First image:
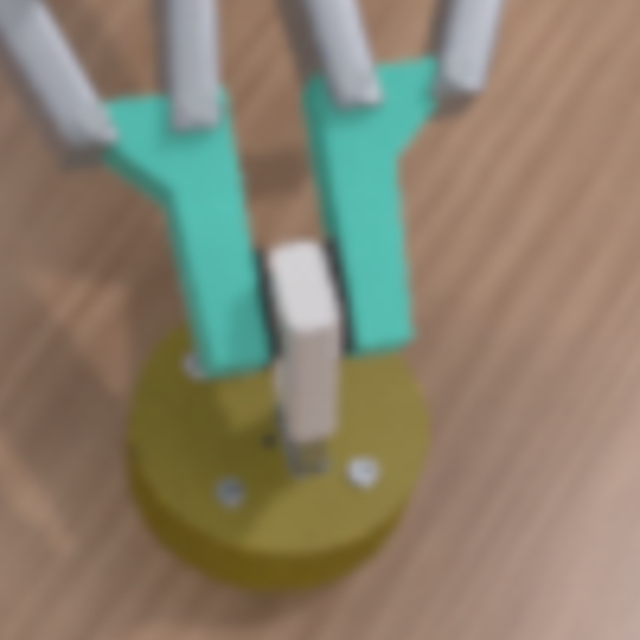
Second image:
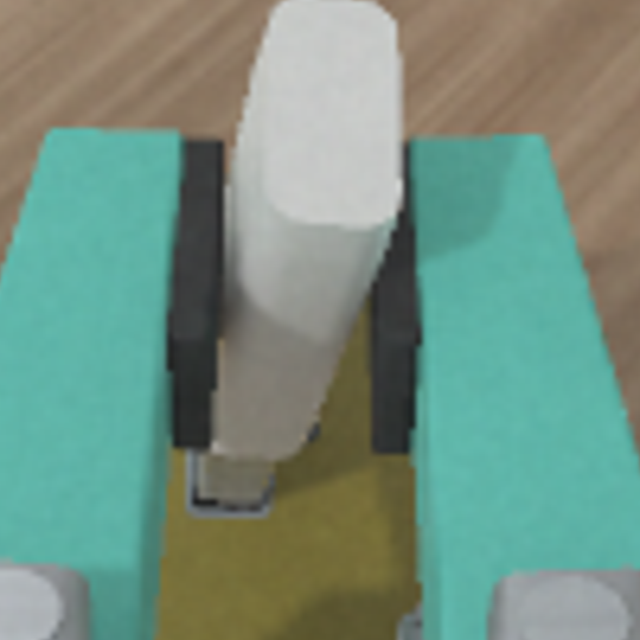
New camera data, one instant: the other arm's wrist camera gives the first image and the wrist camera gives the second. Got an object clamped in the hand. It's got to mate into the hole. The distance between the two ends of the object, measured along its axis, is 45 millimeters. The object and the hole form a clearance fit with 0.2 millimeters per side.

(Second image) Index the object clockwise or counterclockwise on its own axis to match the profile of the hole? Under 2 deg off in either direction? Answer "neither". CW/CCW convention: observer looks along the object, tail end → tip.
neither

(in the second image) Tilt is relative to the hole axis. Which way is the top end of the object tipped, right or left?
It's tipped right.
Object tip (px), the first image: (303,436)
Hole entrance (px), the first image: (302,436)
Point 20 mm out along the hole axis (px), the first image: (321,370)
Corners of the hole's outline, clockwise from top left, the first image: (278,405), (308,401), (326,468), (296,473)
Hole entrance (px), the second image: (230,430)
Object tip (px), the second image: (230,425)
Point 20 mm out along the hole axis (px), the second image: (223,316)
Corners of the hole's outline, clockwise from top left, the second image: (199,352), (267,353), (263,511), (192,509)
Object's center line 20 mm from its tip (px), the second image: (268,309)
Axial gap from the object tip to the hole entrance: 0.5 mm
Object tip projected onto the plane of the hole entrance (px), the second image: (231,428)
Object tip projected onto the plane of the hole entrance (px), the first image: (302,438)
